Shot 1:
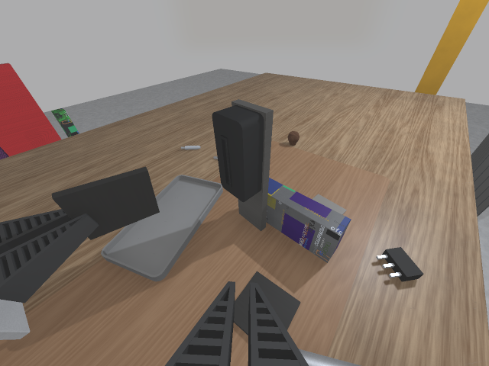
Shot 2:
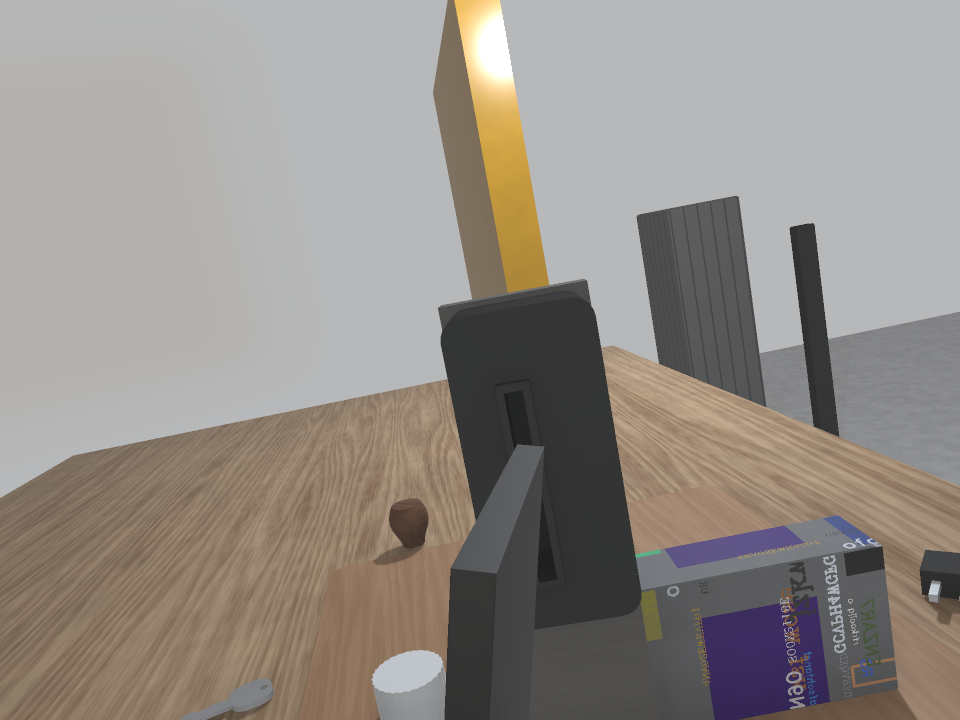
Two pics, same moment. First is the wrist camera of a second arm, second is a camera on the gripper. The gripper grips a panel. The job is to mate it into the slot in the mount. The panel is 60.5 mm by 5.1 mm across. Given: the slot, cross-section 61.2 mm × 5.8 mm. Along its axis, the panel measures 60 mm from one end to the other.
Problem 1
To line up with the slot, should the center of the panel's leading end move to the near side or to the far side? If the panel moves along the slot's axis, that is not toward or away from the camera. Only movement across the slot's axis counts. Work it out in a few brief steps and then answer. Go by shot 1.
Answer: Shot 1: leading end at [153, 192], slot at [225, 163]
Shot 2: leading end at [522, 597], slot at [531, 488]
Let g be the gap along the axis, d the offset away from shot 1's camera, and s the offset downward in shot 1
s ≈ -7.2 mm
In shot 1 it looks 70.3 mm out along the axis: 0.88 g + 0.48 d + 0.01 s = 70.3
In shot 2 it looks -3.5 mm across the axis (right is positive): -0.72 d + 0.69 s = -3.5
Solving: g = 81.1 mm, d = -2.0 mm
Final answer: far side
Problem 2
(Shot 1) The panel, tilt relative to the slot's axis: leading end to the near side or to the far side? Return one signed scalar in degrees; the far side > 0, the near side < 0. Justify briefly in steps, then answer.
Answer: If it were straight, the panel would be seen about 82° from end-on
It's seen about 85° from end-on
Its rear end leans 85 - 82 = 3° to the far side, so its leading end points to the near side
Final answer: -3
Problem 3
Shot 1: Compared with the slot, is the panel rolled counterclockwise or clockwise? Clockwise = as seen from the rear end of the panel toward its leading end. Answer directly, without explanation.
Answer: clockwise
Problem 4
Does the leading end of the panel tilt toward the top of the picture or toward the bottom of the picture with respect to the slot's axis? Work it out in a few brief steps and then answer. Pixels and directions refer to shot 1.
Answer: Leading end at [153, 192]
30 mm back along its center line: [117, 204]
If it were straight, that would be at [119, 209]
The difference has a component of 4.7 px toward the top of the picture
At about 1.21 px/mm, that's 4.7 / 1.21 = 3.9 mm
Its rear end leans asin(3.9 / 30) = 7° that way, so its leading end points toward the bottom of the picture
Final answer: down
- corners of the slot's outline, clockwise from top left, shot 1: [221, 138], [224, 140], [229, 185], [226, 183]
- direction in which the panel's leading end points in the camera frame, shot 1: [0.81, -0.34, 0.48]
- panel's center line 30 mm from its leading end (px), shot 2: [500, 682]
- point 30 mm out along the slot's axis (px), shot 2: [534, 526]
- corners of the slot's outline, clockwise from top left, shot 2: [503, 393], [522, 390], [557, 579], [539, 582]
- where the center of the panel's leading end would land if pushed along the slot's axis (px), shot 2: [517, 468]
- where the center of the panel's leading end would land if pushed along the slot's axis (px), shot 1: [223, 157]
